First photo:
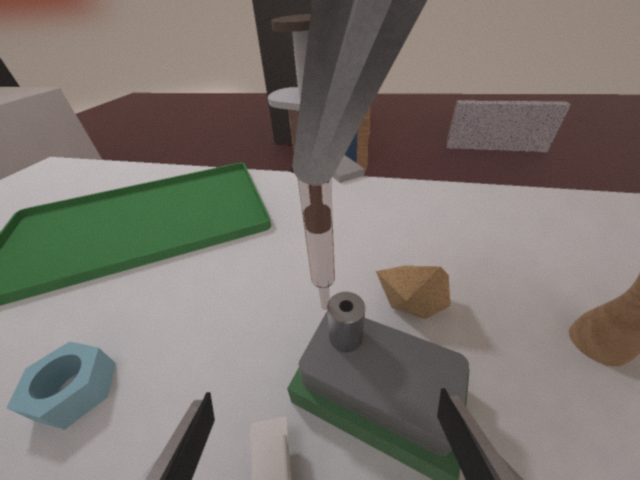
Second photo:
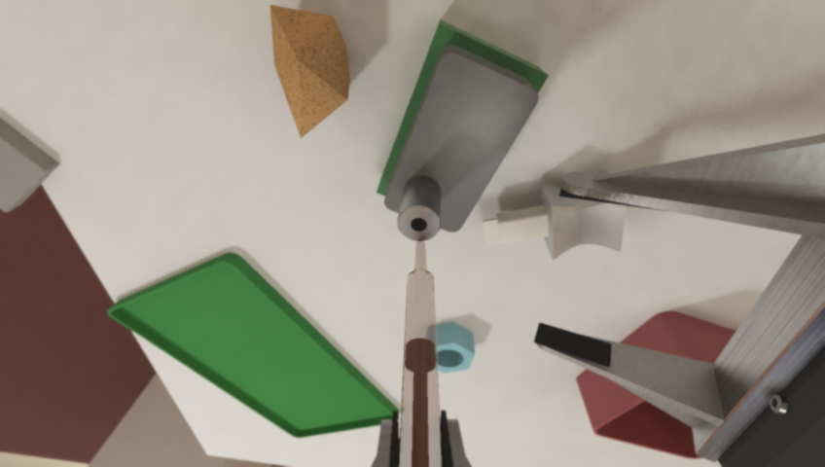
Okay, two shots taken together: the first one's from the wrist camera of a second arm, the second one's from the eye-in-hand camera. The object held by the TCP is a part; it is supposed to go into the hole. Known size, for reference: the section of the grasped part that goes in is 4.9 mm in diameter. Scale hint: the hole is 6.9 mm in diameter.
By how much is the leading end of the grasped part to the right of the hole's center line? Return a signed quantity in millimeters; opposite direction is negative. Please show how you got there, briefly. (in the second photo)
Tip at (420, 243), hole at (418, 224)
Gap along the axis ≈ 0.3 mm
Pushed straight in, it lands at (420, 243)
Its miss has a component of 3.6 px right
Scale that way ≈ 2.38 px/mm
Offset = 3.6 / 2.38 = 1.5 mm
Answer: 1.5

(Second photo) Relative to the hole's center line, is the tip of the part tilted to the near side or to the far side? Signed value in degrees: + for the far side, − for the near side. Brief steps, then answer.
Tip at (420, 243)
50 mm back along its center line: (420, 345)
If it were straight, that would be at (411, 344)
The difference has a component of 0.3 px to the far side
At about 1.93 px/mm, that's 0.3 / 1.93 = 0.2 mm
Its back end leans asin(0.2 / 50) = 0° that way
Answer: 0

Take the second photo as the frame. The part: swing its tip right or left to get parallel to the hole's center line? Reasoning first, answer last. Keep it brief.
Tip at (420, 243)
50 mm back along its center line: (420, 345)
If it were straight, that would be at (411, 344)
The difference has a component of 8.9 px right
At about 3.25 px/mm, that's 8.9 / 3.25 = 2.7 mm
Its back end leans asin(2.7 / 50) = 3° that way, so its tip points left
Answer: Right

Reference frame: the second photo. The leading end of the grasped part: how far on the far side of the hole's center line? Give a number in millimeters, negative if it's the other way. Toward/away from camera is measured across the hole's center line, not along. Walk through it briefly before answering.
The second photo: tip at (420, 243), hole at (418, 224)
The first photo: tip at (325, 306), hole at (346, 306)
Let g be the gap along the axis, d the offset away from the second photo's camera, and s the offset to the right in the second photo
s ≈ 1.5 mm
In the second photo it looks 8.0 mm out along the axis: 0.58 g + 0.81 d - 0.01 s = 8.0
In the first photo it looks -9.8 mm across the axis (right is positive): -1.0 d - 0.06 s = -9.8
Solving: g = 0.3 mm, d = 9.7 mm
Answer: 9.7
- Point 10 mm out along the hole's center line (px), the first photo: (346, 292)
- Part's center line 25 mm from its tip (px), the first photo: (322, 272)
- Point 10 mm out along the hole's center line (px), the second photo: (417, 239)
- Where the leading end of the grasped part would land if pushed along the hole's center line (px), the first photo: (325, 306)

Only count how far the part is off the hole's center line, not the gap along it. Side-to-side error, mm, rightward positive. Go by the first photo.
-9.8 mm

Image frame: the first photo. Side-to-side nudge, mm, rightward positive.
9.8 mm
